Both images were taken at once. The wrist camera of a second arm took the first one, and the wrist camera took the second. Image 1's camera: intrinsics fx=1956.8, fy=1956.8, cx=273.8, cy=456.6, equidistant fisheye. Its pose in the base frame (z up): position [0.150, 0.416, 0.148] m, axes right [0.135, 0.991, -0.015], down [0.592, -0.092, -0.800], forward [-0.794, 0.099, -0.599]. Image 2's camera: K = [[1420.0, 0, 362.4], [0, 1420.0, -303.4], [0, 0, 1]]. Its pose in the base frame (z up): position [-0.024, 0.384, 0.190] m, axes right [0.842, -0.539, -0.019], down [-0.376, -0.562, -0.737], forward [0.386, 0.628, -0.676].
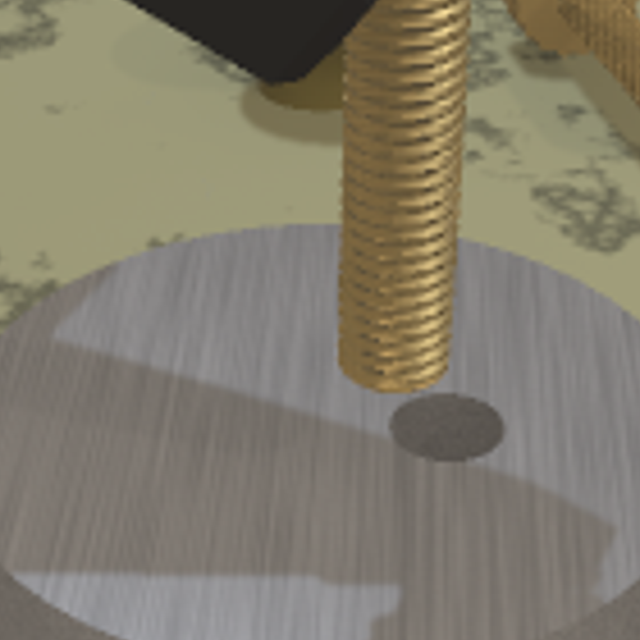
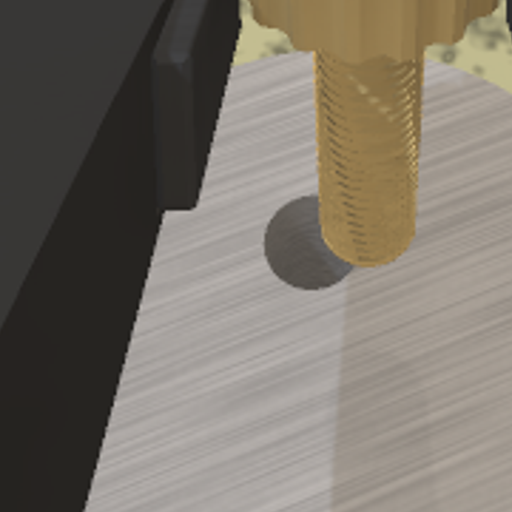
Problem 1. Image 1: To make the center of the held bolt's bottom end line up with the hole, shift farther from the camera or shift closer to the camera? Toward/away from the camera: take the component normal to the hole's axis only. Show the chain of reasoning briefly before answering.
Image 1: leading end at [393, 362], hole at [447, 426]
Image 2: leading end at [367, 223], hole at [313, 241]
Let g be the gap along the axis, d the offset away from image 1's camera, and s the offset to the right in image 1
s ≈ -5.0 mm
In image 1 it looks 5.3 mm out along the axis: 0.81 g + 0.59 d + 0.01 s = 5.3
In image 2 it looks 5.7 mm across the axis (right is positive): -0.97 d - 0.24 s = 5.7
Solving: g = 10.0 mm, d = -4.6 mm
Answer: farther
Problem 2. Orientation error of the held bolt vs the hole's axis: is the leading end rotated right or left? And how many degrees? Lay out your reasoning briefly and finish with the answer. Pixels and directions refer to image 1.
Leading end at [393, 362]
30 mm back along its center line: [406, 53]
If it were straight, that would be at [400, 48]
The difference has a component of 7.0 px right
At about 12.71 px/mm, that's 7.0 / 12.71 = 0.6 mm
Its top leans asin(0.6 / 30) = 1° that way, so its leading end points left
Answer: left, 1 degree
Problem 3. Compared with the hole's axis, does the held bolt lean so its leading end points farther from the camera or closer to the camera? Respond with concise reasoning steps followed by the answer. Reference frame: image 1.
Leading end at [393, 362]
30 mm back along its center line: [406, 53]
If it were straight, that would be at [400, 48]
The difference has a component of 4.4 px closer to the camera
At about 5.32 px/mm, that's 4.4 / 5.32 = 0.8 mm
Its top leans asin(0.8 / 30) = 2° that way, so its leading end points farther from the camera
Answer: farther
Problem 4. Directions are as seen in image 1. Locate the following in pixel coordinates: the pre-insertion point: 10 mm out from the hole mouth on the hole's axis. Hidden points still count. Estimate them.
[451, 335]
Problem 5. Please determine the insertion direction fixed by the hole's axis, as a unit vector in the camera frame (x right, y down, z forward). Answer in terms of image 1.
[0.01, 0.80, 0.60]
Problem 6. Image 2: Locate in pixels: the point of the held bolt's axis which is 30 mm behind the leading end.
[368, 48]
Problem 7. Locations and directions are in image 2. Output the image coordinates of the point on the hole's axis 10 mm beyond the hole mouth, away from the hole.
[309, 195]
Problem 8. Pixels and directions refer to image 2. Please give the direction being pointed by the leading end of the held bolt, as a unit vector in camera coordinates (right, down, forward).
[0.00, 0.75, 0.66]
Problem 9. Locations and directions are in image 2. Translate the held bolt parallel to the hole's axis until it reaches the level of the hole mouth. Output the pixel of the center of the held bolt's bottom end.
[369, 268]
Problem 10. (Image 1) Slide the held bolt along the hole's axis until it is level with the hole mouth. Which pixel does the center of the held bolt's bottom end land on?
[391, 454]
